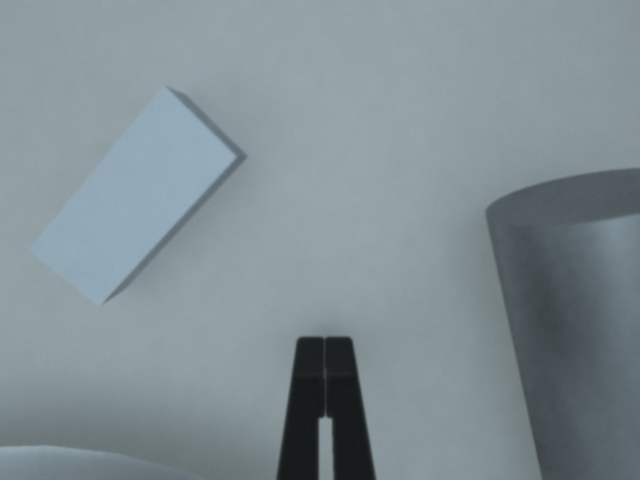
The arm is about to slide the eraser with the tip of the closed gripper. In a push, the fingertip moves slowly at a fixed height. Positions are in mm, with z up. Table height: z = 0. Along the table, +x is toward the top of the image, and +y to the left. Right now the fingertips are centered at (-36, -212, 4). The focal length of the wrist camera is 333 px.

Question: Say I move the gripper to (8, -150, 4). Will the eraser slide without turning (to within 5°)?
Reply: No

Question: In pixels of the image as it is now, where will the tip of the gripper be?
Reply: (110, 223)

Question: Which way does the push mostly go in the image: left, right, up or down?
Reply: left

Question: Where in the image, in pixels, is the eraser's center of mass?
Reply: (141, 201)

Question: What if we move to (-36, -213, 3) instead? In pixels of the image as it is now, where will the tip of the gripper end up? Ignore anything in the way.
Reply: (326, 355)

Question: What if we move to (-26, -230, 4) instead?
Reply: (381, 329)
